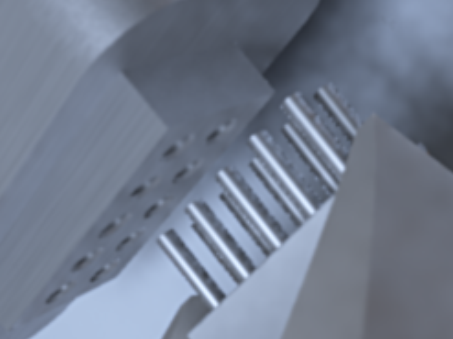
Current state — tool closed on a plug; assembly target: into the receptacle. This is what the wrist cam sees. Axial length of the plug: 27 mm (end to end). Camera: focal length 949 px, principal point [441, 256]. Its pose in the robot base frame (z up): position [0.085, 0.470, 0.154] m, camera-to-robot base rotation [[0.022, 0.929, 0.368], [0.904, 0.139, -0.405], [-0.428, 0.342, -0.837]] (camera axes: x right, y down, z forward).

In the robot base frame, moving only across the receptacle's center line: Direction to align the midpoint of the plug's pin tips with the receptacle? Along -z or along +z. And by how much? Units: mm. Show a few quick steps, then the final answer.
Move right ≈ -14.9 mm, along [-0.51, 0.54, -0.67]
Move farther from the camera ≈ -11.6 mm, along [0.46, -0.49, -0.74]
z: -14.9 × -0.67 + -11.6 × -0.74 = 18.6 mm
Answer: +z, 18.6 mm
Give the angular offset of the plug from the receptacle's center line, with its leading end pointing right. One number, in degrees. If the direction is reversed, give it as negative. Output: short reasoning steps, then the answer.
Leading end at [240, 165]
10 mm back along its center line: [284, 220]
If it were straight, that would be at [285, 219]
The difference has a component of 1.5 px left
At about 7.03 px/mm, that's 1.5 / 7.03 = 0.2 mm
Its back end leans asin(0.2 / 10) = 1° that way, so its leading end points right
Answer: 1
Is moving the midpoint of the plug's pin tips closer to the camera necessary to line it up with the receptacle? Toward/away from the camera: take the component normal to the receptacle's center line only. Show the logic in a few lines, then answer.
Leading end at [240, 165], receptacle at [137, 215]
Gap along the axis ≈ 0.4 mm
Pushed straight in, it lands at [238, 163]
Its miss has a component of 19.9 px farther from the camera
Scale that way ≈ 1.72 px/mm
Offset = 19.9 / 1.72 = 11.6 mm
Answer: yes
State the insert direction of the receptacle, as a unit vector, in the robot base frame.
[-0.72, -0.69, 0.00]
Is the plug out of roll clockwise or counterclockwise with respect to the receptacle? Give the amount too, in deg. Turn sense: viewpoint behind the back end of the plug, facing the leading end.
clockwise, 2 degrees
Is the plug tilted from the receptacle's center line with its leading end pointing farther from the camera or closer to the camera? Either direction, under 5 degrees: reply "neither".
neither
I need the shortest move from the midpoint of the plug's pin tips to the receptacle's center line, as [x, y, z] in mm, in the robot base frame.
[2.3, -2.4, 18.6]
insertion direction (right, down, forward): [-0.64, -0.77, 0.01]
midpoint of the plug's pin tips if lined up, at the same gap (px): [139, 218]
